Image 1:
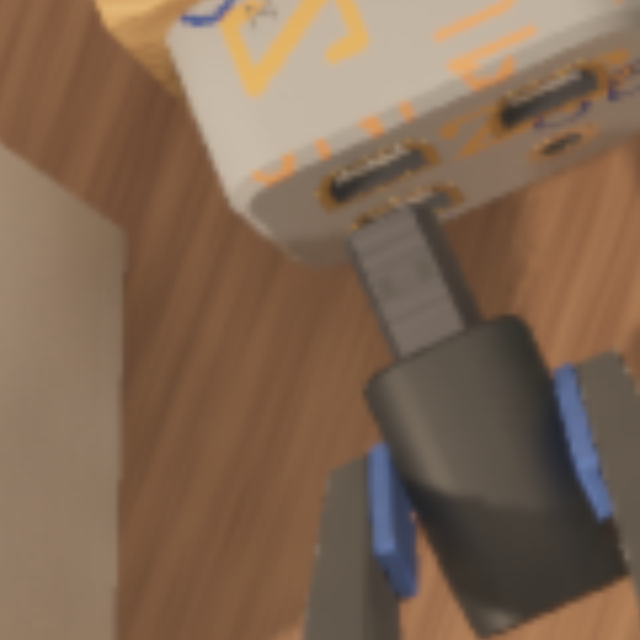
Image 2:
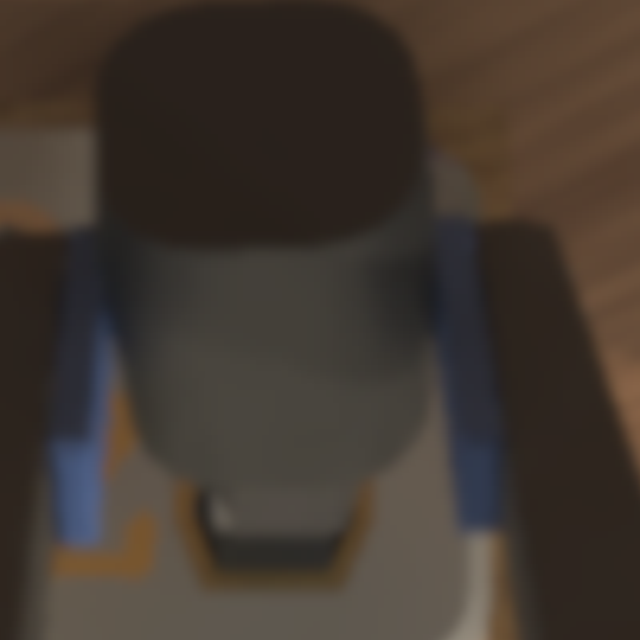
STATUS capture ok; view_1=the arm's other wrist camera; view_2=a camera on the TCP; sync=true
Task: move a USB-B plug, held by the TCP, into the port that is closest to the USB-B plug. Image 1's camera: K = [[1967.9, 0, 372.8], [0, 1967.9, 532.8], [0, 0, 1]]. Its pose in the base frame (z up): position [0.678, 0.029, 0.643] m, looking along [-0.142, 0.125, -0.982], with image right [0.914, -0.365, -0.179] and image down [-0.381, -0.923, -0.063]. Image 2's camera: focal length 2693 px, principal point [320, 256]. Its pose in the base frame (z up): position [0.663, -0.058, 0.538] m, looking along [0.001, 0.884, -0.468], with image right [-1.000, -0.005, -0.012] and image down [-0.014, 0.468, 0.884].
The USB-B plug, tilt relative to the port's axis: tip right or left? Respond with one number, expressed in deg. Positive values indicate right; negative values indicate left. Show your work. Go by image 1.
Tip at [386, 225]
30 mm back along its center line: [530, 550]
If it were straight, that would be at [519, 554]
The difference has a component of 11.6 px right
At about 12.16 px/mm, that's 11.6 / 12.16 = 1.0 mm
Its rear end leans asin(1.0 / 30) = 2° that way, so its tip points left
Final answer: -2
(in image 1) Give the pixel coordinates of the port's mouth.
[375, 173]
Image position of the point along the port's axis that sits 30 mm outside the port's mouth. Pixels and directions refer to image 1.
[508, 500]
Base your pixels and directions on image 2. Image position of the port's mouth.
[273, 504]
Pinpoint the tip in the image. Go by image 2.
[287, 472]
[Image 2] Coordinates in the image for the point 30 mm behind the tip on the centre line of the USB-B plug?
[263, 184]
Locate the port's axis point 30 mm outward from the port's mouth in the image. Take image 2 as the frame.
[267, 243]
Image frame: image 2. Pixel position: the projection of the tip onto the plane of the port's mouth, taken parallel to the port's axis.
[288, 505]
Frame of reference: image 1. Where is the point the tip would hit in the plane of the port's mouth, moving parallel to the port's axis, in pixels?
[367, 176]
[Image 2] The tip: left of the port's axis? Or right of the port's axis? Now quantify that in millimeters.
Right, 0.8 mm
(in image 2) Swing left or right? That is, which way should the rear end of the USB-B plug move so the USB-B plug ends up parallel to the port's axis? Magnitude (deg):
Right, 2°
